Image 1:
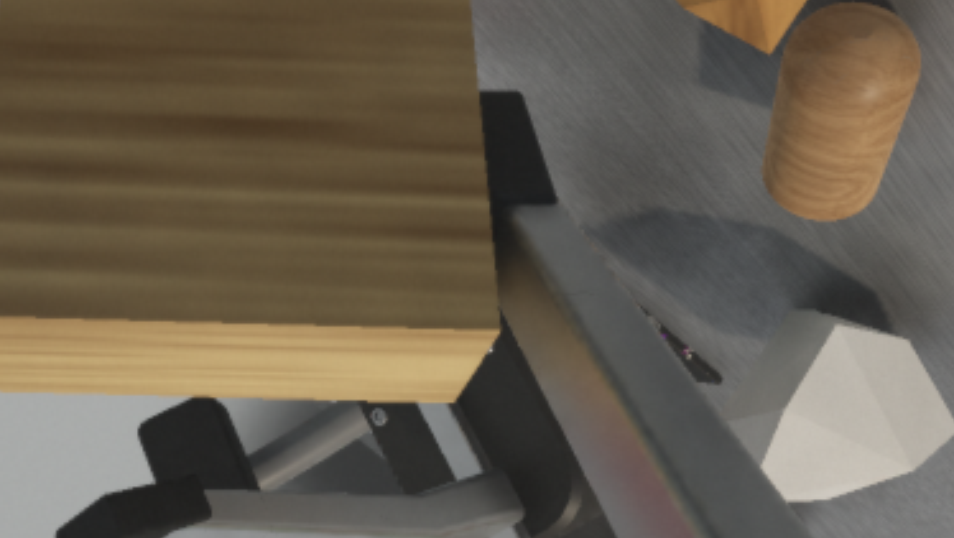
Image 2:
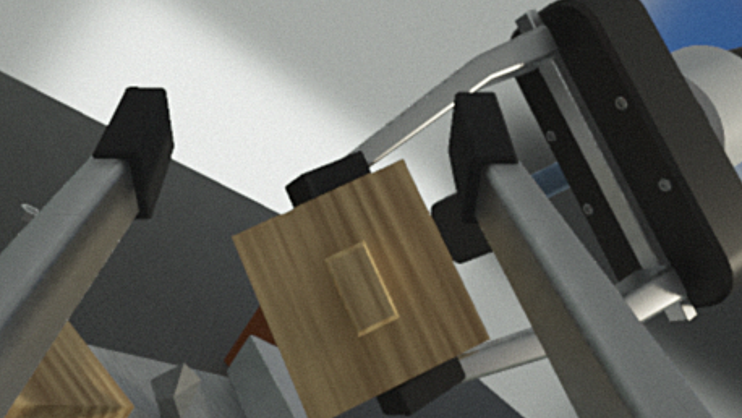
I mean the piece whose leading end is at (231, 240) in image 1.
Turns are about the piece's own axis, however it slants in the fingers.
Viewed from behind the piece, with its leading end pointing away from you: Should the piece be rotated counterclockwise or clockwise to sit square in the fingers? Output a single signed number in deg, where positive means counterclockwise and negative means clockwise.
0
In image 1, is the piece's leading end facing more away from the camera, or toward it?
away
